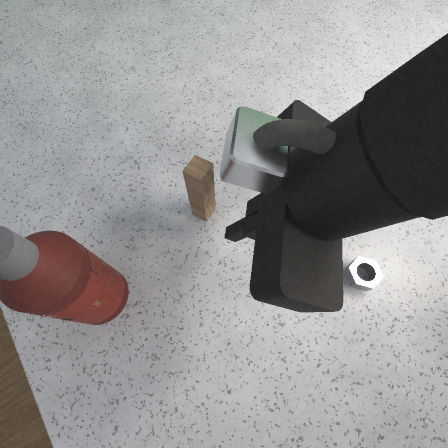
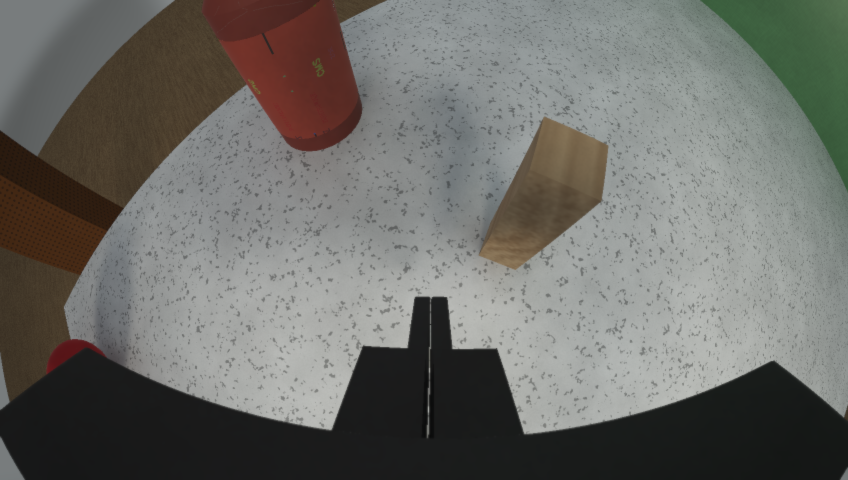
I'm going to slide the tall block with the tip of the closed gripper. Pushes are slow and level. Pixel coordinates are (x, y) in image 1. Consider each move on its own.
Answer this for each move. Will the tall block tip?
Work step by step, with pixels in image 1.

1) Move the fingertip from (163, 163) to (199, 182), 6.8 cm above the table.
Center of mass: (201, 192)
The push is 6.8 cm up, and the edge of the base is 1.0 cm past the center of mass.
Tipping takes table friction over about 0.1, and most tables have more.
Answer: Yes.

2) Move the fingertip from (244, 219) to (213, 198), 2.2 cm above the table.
Center of mass: (201, 192)
The push is 2.2 cm up, and the edge of the base is 1.1 cm past the center of mass.
Tipping takes table friction over about 0.5, and most tables have less.
Answer: No.
